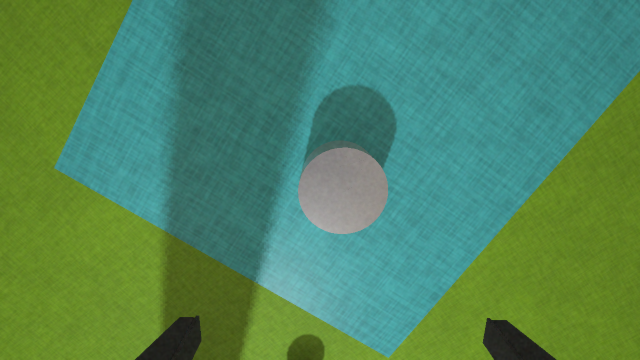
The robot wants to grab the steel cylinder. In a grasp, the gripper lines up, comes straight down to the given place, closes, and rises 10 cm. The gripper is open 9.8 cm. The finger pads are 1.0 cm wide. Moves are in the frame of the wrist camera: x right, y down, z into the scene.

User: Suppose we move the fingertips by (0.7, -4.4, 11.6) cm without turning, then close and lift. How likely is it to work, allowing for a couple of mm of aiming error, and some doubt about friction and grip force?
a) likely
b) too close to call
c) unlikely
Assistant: b

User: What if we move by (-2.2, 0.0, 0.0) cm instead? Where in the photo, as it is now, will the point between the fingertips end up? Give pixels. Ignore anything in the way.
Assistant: (280, 328)

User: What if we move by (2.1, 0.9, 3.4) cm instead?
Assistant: (383, 312)

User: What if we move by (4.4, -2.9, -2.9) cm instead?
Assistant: (525, 267)

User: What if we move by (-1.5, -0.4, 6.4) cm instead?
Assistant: (306, 266)
